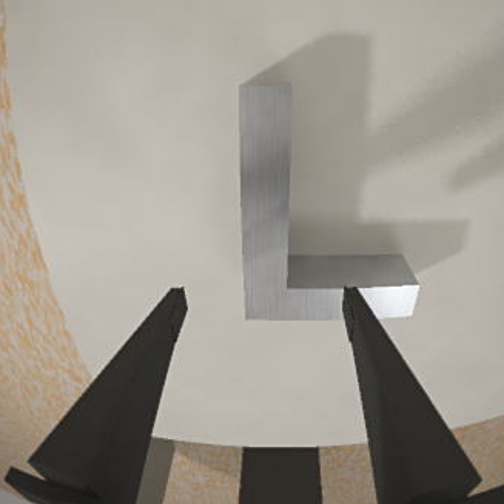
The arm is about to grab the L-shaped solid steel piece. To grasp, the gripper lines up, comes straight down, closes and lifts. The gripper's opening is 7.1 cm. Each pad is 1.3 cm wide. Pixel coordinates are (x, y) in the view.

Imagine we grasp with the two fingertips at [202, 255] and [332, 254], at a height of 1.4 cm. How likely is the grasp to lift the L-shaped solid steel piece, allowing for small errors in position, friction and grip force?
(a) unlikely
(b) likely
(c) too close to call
b
